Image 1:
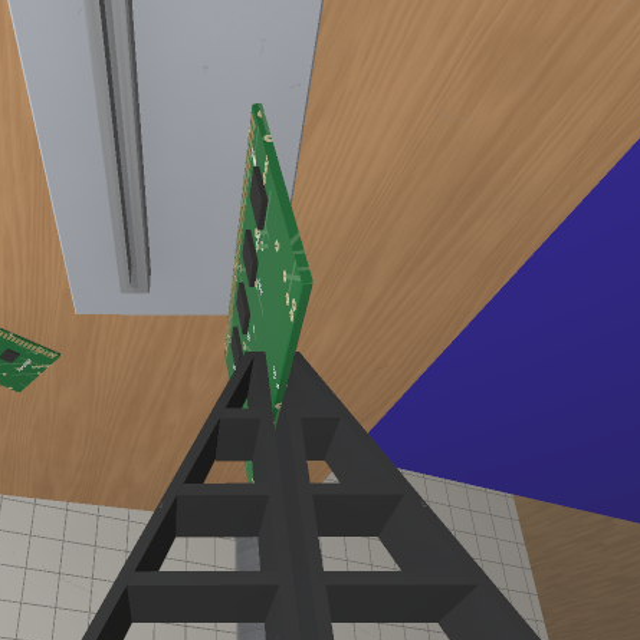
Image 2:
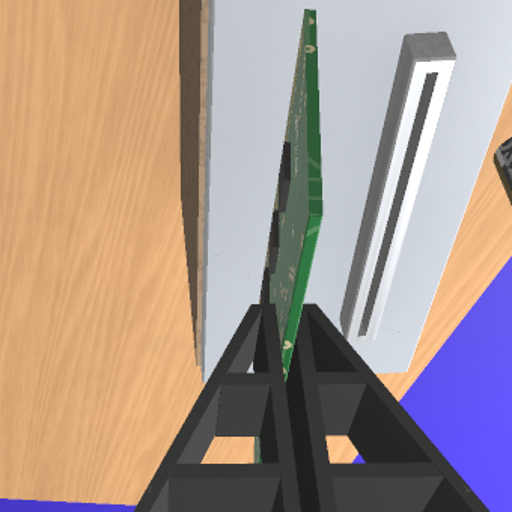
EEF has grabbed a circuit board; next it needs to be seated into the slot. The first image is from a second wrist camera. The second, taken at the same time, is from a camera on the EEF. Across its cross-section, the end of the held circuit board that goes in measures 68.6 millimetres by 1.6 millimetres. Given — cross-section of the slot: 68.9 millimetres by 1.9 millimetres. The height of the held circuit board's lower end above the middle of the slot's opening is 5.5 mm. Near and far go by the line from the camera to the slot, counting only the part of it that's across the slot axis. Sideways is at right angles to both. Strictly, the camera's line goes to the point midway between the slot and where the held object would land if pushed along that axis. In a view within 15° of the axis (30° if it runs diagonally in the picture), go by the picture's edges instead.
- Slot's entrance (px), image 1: [122, 169]
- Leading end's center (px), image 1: [239, 250]
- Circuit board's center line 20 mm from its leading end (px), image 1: [255, 325]
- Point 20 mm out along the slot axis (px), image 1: [115, 245]
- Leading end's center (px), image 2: [281, 189]
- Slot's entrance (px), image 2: [391, 226]
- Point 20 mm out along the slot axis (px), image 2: [414, 307]
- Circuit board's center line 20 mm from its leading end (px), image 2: [280, 277]
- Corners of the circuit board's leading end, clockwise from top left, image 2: [303, 16], [314, 17], [265, 308], [257, 308]
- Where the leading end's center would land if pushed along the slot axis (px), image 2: [276, 167]
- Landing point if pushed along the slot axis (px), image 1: [238, 231]
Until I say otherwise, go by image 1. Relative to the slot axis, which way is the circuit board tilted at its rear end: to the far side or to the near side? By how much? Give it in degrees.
1 degree to the near side
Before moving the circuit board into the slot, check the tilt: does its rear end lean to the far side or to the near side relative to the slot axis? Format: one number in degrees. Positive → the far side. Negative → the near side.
-1
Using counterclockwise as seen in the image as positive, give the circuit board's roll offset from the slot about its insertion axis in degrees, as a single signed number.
-2
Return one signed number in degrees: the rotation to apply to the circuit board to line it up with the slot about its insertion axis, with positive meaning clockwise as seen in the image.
-2
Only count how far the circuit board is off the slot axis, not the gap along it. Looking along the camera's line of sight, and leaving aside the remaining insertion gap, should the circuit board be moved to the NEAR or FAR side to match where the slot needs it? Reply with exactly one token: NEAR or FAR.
NEAR
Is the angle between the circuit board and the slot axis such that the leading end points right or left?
Left
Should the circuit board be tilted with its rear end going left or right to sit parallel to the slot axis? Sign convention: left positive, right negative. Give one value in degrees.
8
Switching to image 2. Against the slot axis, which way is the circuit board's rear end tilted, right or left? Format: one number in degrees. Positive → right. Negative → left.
-7
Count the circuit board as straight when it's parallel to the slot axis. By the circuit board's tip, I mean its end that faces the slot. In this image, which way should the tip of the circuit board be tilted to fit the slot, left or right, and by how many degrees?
Left, 7 degrees
